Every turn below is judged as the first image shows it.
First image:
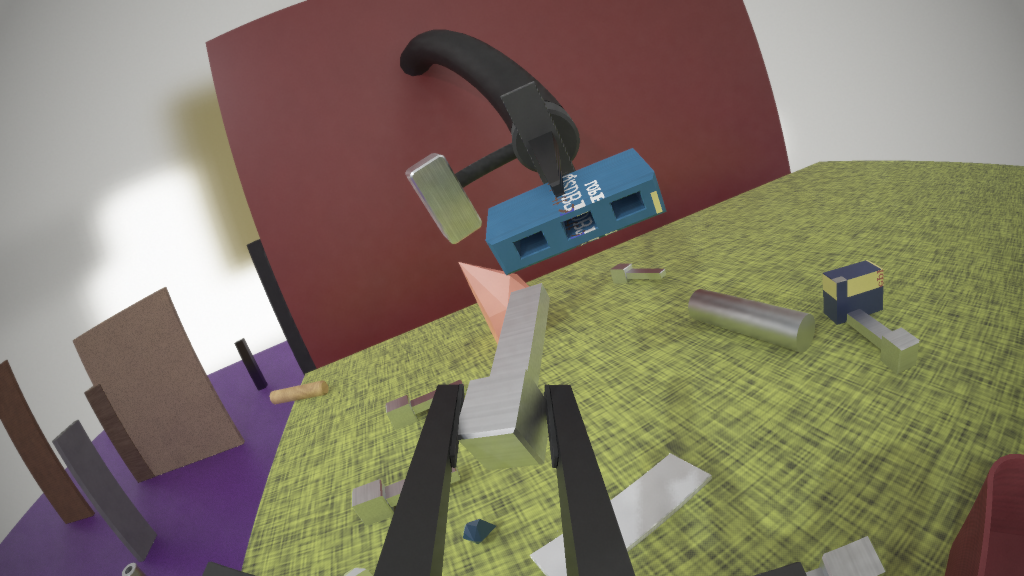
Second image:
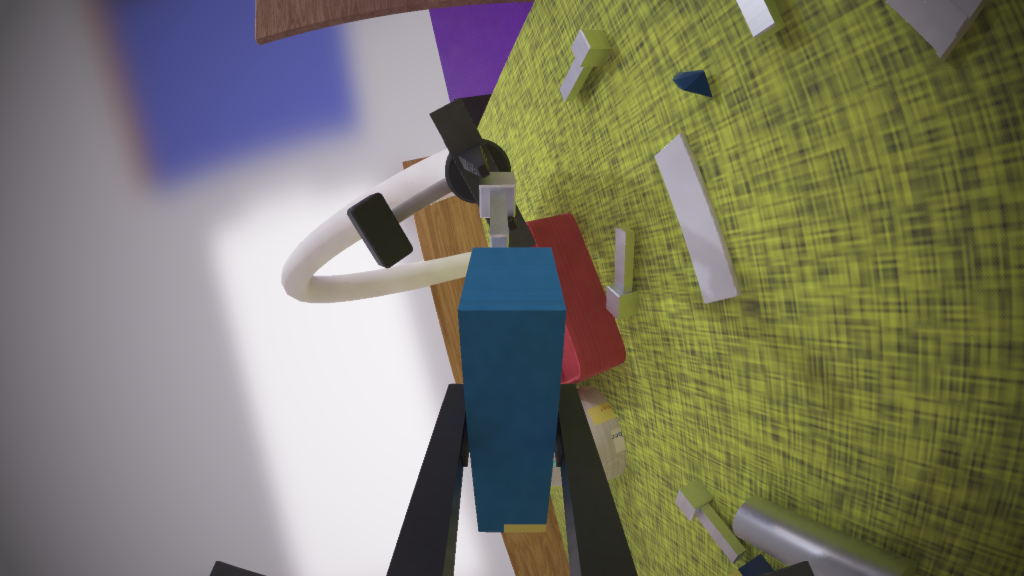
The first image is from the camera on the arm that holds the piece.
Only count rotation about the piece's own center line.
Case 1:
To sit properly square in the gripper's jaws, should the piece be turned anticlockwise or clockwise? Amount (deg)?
Clockwise, 27°
